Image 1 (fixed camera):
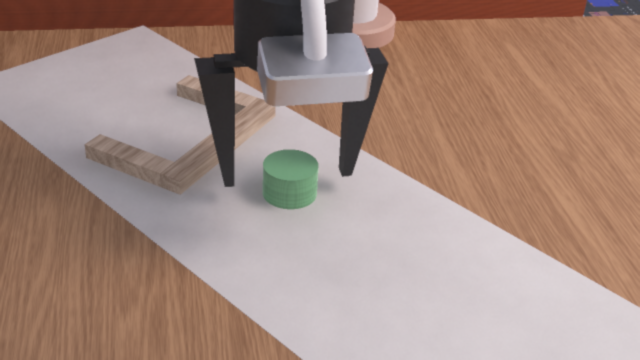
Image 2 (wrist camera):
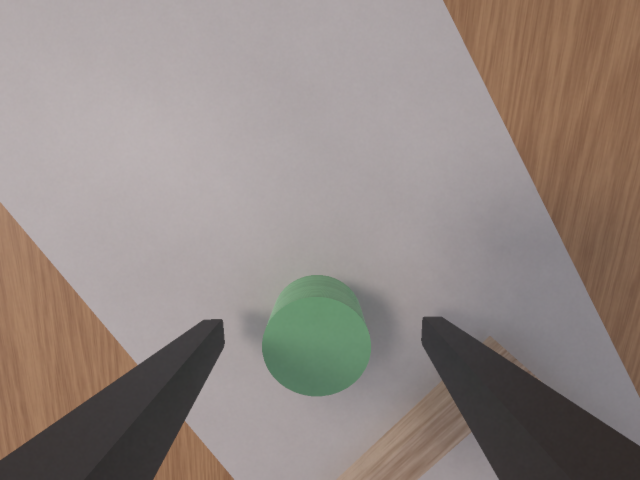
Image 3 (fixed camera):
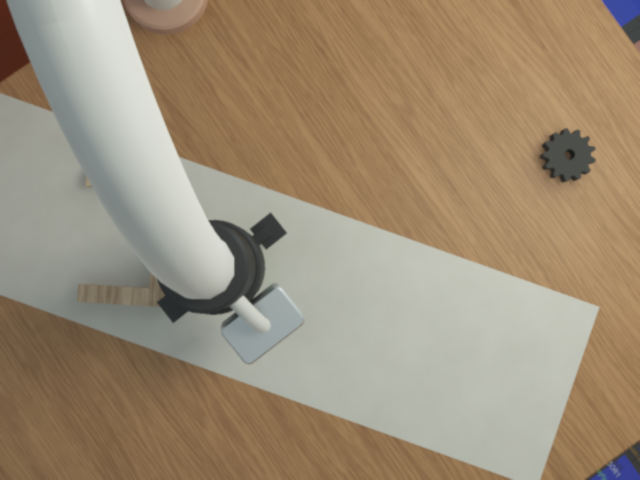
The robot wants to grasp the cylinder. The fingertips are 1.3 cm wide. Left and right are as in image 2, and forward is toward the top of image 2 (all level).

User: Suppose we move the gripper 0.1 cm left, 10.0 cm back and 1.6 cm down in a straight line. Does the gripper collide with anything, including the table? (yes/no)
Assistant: yes
